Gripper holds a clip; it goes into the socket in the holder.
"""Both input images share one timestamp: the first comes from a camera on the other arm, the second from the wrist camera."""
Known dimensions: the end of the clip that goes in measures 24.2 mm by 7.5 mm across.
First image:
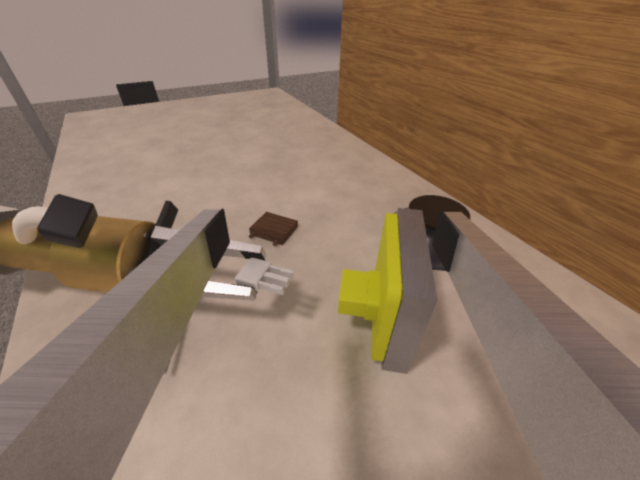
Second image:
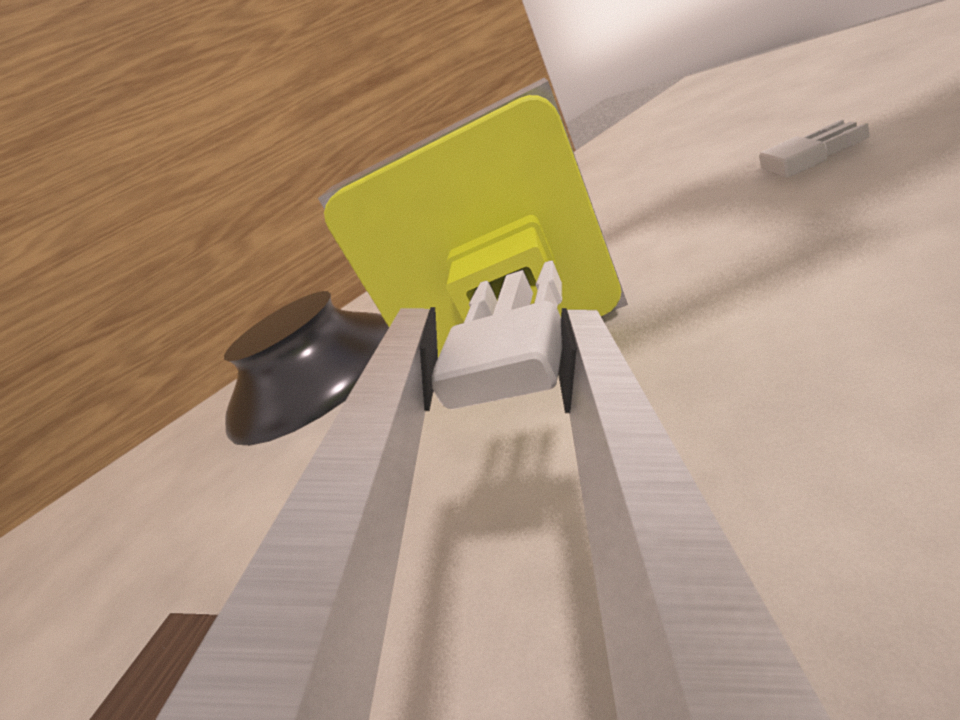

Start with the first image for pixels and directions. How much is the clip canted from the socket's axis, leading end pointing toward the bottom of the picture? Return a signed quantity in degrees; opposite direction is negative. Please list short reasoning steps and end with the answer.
Leading end at (288,282)
30 mm back along its center line: (257,274)
If it were straight, that would be at (253,278)
The difference has a component of 4.6 px toward the top of the picture
At about 1.18 px/mm, that's 4.6 / 1.18 = 3.9 mm
Its back end leans asin(3.9 / 30) = 7° that way, so its leading end points toward the bottom of the picture
So: 7

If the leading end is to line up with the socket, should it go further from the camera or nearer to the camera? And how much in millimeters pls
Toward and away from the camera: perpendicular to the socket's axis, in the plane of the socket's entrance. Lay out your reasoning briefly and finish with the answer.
The first image: leading end at (288,282), socket at (340,290)
The second image: leading end at (520,283), socket at (501,289)
Let g be the gap along the axis, d the offset away from the first image's camera, and s the offset downward in the first image
s ≈ -0.8 mm
In the first image it looks 43.9 mm out along the axis: 1.0 g - 0.02 d = 43.9
In the second image it looks -1.6 mm out along the axis: 0.39 g + 0.88 d + 0.26 s = -1.6
Solving: g = 43.5 mm, d = -20.9 mm
So: 20.9 mm further

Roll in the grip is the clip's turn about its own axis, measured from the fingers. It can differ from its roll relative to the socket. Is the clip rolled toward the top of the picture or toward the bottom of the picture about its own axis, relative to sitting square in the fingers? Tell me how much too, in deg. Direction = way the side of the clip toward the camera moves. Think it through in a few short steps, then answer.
Across its leading end, its midline runs from (282,292) to (293,273)
Square in the fingers, that would run from (283,295) to (292,271)
So it's rolled about 25° toward the top of the picture
So: 25° up

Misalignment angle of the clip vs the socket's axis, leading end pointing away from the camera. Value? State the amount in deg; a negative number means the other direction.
-10
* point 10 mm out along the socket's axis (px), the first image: (329,289)
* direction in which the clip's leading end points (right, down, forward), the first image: [0.93, 0.21, -0.30]
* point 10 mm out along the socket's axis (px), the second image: (501,300)
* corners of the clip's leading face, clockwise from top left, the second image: (479,283), (552,260), (561,283), (490,304)
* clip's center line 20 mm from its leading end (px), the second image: (507,324)
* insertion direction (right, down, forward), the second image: [0.03, -0.51, 0.86]
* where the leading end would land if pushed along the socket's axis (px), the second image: (516,234)
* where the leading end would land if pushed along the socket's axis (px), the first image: (339,289)

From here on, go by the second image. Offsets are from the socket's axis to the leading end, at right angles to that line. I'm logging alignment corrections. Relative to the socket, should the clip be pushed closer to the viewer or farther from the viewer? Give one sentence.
It should be pushed farther from the viewer.

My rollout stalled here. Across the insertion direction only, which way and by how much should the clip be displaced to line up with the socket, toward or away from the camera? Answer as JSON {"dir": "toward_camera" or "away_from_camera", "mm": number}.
{"dir": "away_from_camera", "mm": 20.1}

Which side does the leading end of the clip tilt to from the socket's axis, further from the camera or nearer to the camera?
nearer

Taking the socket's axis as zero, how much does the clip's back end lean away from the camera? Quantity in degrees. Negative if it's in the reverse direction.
7
